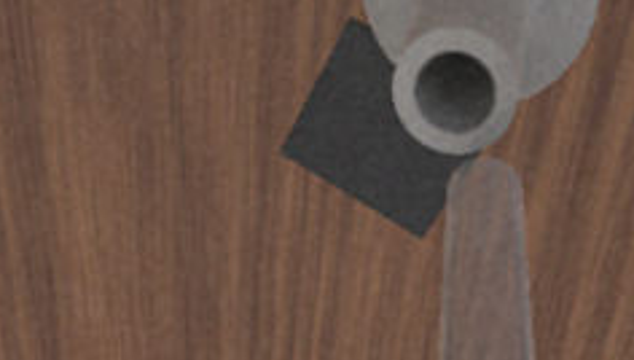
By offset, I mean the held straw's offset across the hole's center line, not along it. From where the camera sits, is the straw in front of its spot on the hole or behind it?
behind

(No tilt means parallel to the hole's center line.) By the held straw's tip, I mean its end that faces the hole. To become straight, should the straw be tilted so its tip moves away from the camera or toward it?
It should be tilted so its tip moves toward the camera.

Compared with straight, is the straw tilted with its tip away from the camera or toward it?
It's tilted with its tip away from the camera.

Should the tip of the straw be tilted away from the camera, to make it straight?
No

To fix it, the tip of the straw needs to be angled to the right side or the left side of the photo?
It needs to be angled to the right side.

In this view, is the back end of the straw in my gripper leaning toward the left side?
No

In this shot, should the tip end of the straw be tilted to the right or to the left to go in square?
It should be tilted to the right.

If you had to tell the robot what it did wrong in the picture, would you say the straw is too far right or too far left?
I'd say it's too far right.
